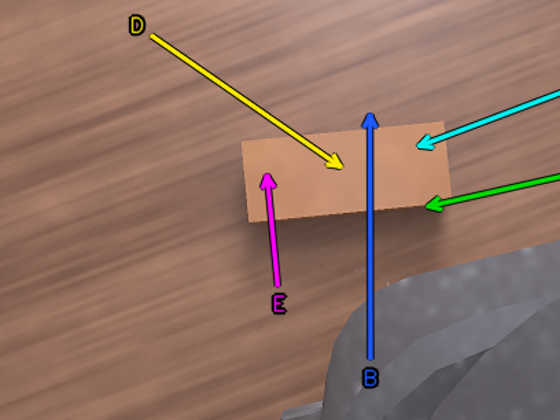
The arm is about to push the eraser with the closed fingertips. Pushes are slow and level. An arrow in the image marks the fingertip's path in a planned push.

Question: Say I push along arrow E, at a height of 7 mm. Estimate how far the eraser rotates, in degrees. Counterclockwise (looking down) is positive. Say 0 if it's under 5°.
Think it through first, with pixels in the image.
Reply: The push goes from [277, 285] to [267, 175].
In the image, it goes mostly up.
The center of mass is at [346, 174].
The push's line passes left of the center of mass.
Pushing up, left of the center of mass, turns it clockwise.
Answer: -24
